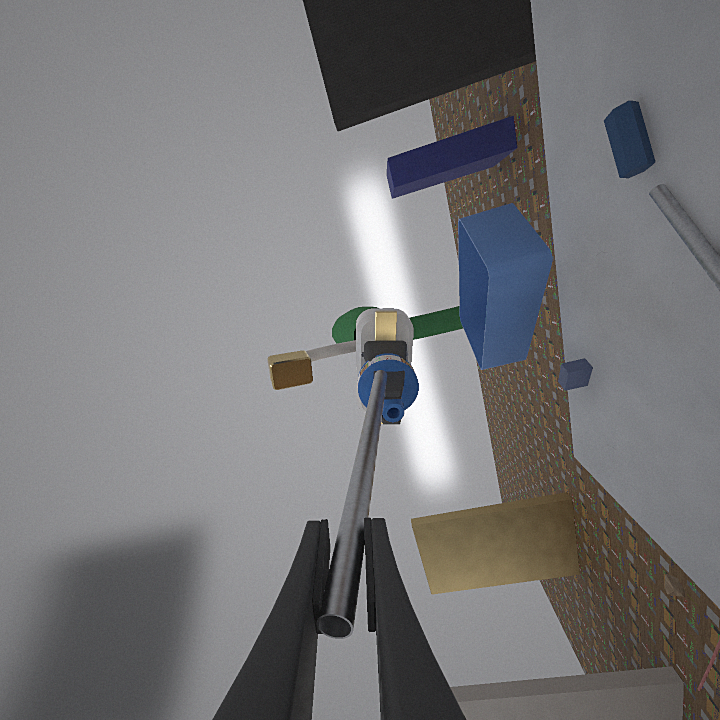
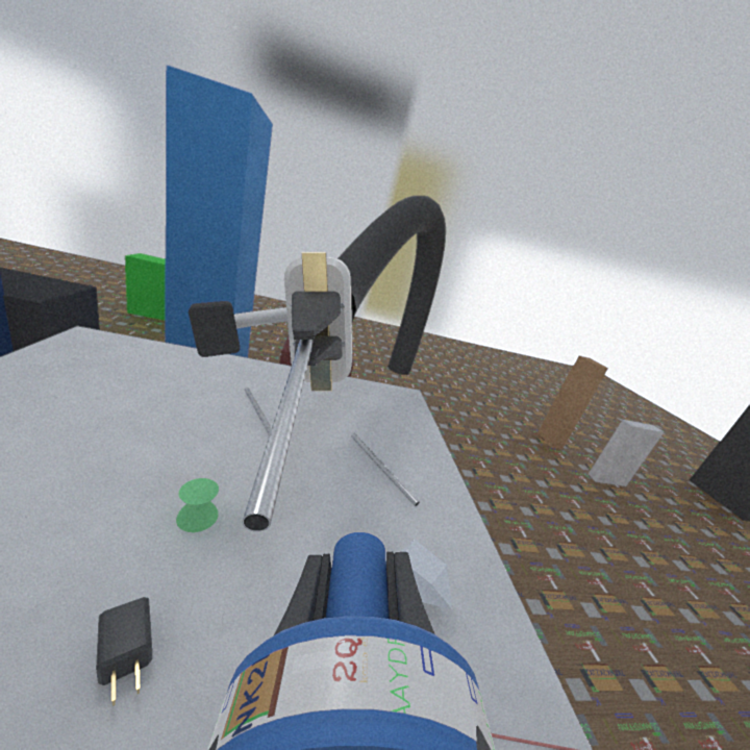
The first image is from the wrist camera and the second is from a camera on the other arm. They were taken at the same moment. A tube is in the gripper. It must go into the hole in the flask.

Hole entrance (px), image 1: [393, 413]
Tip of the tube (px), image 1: [381, 375]
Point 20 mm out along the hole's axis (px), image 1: [396, 428]
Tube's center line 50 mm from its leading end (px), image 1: [374, 409]
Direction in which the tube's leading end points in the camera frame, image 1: [0.13, -0.33, 0.93]
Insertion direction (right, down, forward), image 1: [-0.02, -0.39, 0.92]
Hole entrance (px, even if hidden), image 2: [359, 551]
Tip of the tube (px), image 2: [256, 522]
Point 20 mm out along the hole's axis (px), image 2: [361, 507]
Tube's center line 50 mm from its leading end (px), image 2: [282, 427]
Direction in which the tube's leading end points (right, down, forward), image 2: [0.07, 0.48, -0.87]
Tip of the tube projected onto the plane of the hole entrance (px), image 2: [253, 529]
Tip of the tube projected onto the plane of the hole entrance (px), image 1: [380, 374]
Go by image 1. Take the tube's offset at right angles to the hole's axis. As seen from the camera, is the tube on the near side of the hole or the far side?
near
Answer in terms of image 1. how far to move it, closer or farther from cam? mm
farther, 34.6 mm
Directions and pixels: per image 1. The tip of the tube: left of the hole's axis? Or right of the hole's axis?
Left
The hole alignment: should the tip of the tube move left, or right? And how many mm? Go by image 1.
Right, 3.8 mm
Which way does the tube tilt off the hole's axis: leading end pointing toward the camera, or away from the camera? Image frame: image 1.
Away
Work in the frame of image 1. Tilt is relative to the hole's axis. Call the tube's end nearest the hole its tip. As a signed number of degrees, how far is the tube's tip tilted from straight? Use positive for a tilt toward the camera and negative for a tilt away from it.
-5°
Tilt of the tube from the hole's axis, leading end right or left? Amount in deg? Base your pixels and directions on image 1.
Right, 8 degrees
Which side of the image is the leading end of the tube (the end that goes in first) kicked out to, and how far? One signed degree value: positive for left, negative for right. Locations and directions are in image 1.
-8°
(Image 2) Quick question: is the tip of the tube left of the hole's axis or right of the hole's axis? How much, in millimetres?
Left, 34.7 mm
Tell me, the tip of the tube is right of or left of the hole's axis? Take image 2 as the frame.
Left
